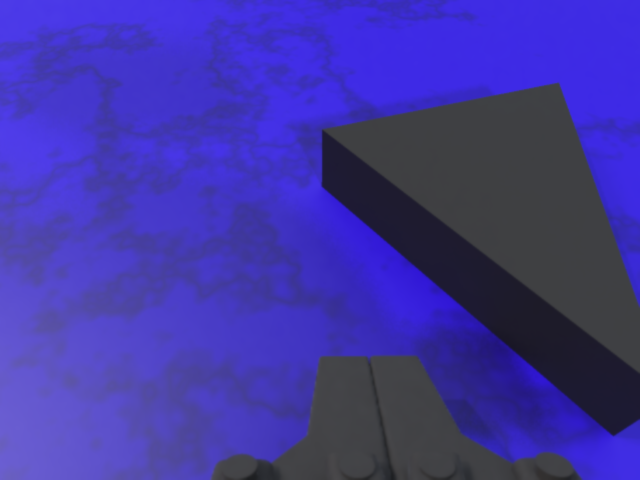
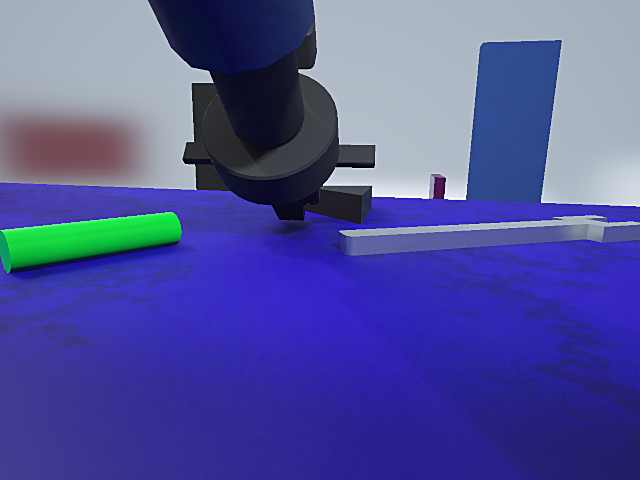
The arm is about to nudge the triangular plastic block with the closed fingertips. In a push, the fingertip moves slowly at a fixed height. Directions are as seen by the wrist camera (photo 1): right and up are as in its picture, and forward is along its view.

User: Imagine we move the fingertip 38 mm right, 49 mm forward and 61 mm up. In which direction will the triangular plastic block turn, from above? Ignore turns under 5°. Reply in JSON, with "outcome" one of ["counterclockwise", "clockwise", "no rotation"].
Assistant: {"outcome": "clockwise"}

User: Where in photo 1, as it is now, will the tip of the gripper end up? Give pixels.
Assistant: (475, 147)

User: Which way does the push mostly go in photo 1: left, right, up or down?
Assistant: up

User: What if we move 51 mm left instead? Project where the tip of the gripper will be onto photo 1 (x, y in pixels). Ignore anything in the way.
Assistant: (117, 406)

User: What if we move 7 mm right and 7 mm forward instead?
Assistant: (394, 393)

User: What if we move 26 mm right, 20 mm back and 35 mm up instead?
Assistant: (538, 228)

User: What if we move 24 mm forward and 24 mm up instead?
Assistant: (358, 277)

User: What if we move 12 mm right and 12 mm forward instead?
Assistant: (413, 386)
